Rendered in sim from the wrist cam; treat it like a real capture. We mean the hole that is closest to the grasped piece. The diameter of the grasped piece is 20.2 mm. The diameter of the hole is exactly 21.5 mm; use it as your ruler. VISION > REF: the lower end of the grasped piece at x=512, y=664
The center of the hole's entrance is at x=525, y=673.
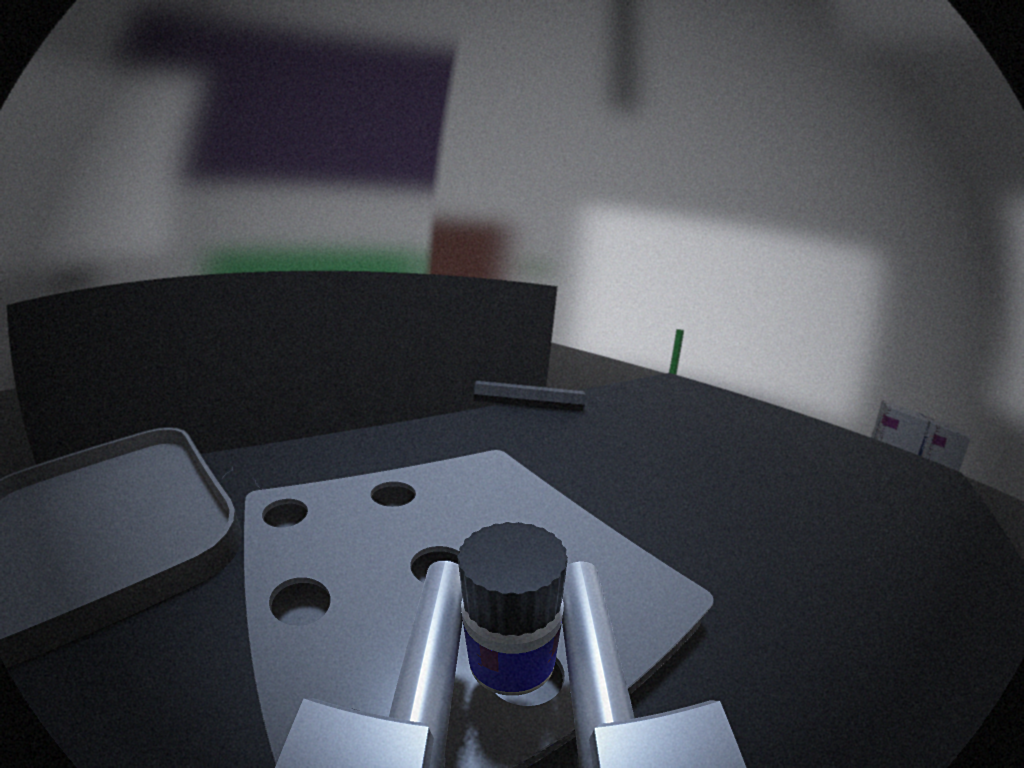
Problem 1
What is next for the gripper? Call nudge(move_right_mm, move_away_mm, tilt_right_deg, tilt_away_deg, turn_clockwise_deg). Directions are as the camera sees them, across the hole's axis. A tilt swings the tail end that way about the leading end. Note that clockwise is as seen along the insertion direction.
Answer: nudge(4.0, 5.2, 5, 1, 0)
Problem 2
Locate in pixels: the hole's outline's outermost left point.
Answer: x=487, y=665
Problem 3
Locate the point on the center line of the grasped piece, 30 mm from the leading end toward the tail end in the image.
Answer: x=512, y=588
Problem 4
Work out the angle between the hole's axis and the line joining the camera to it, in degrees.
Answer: 29°
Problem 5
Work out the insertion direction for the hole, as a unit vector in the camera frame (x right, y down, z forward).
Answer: [-0.09, 0.96, 0.27]
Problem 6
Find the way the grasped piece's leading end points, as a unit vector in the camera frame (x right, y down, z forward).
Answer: [0.00, 0.96, 0.26]
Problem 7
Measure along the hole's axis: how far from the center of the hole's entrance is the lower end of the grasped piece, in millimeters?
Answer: 12.4 mm
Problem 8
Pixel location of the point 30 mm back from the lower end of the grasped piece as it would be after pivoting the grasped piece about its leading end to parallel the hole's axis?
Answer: x=526, y=589
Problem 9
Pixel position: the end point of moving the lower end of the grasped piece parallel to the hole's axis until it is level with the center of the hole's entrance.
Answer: x=507, y=685
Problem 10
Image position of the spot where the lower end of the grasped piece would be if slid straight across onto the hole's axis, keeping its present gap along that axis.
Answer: x=531, y=651
